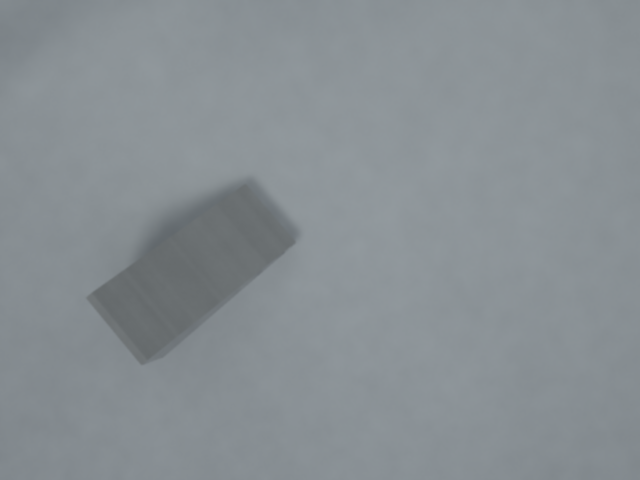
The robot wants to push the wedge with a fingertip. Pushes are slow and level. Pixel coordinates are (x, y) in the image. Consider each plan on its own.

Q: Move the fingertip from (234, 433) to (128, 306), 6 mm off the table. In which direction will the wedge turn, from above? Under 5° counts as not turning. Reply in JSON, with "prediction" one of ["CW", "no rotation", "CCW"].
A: {"prediction": "CW"}

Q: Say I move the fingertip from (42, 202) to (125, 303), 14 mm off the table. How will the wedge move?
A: It slides, and turns counterclockwise by about 25° (seen from above).

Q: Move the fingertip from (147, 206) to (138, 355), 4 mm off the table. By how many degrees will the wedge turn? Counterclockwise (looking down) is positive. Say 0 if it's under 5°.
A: 46

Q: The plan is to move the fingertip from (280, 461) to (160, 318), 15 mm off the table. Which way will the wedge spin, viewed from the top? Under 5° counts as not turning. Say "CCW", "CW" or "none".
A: CW

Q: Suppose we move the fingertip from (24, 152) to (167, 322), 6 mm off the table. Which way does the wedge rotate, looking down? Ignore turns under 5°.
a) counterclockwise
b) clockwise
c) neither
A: a

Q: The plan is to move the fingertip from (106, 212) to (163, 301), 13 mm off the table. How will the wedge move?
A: It slides, and turns counterclockwise by about 35° (seen from above).

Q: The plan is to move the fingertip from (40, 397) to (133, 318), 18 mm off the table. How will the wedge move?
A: It slides along with almost no turn.

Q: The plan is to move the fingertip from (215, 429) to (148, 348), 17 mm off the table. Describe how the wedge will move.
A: It slides, and turns clockwise by about 10° (seen from above).

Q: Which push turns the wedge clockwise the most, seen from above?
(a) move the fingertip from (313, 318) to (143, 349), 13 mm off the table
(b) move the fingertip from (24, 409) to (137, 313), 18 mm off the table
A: (a)
